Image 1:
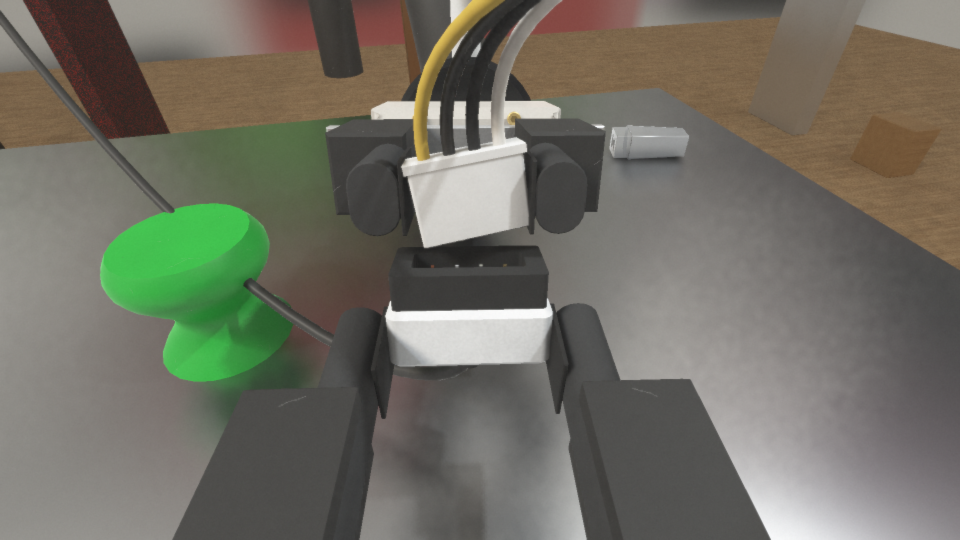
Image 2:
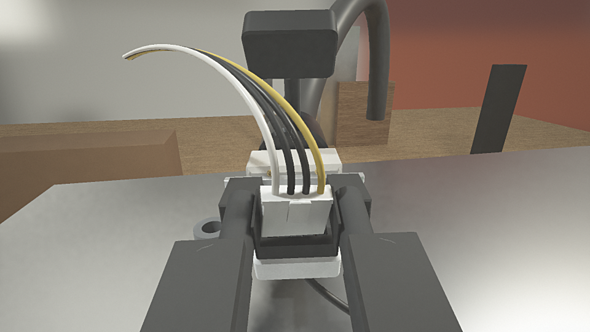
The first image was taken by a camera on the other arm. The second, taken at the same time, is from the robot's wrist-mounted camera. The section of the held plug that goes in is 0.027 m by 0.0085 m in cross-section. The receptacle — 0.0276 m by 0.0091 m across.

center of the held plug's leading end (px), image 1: (476,231)
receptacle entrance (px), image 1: (468,259)
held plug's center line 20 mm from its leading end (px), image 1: (462,152)
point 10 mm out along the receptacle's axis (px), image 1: (468,221)
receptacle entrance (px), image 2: (296,228)
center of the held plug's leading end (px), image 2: (291,228)
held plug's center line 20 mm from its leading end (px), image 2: (298,192)
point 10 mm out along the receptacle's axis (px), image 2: (295,213)
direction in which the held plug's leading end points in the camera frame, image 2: [-0.14, 0.81, 0.57]
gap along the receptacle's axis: 5.8 mm
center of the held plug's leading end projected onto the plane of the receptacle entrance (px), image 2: (292,236)
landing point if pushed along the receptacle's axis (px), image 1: (476,252)
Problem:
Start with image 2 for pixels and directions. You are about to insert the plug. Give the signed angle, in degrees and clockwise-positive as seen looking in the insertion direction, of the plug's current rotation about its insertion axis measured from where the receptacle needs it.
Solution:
-9°
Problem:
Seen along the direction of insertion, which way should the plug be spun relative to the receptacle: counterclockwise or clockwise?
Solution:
It should be spun clockwise.
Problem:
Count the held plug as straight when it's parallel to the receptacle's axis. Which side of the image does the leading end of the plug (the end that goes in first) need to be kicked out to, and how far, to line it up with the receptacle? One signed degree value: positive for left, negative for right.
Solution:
-9°
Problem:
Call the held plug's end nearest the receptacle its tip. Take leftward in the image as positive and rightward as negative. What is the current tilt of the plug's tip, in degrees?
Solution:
9°
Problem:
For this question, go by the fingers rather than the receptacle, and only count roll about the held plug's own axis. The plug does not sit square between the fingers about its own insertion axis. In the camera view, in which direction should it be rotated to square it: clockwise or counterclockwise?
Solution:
Clockwise
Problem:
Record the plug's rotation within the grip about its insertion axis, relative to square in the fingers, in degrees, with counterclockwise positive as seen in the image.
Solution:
+9°
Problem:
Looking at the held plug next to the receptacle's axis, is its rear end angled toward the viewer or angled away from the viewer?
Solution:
away
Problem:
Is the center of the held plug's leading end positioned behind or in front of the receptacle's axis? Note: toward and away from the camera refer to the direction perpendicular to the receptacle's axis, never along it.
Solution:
in front
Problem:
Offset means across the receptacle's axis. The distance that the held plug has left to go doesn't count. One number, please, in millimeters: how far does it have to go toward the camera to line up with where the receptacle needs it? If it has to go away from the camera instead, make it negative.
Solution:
-4.6 mm
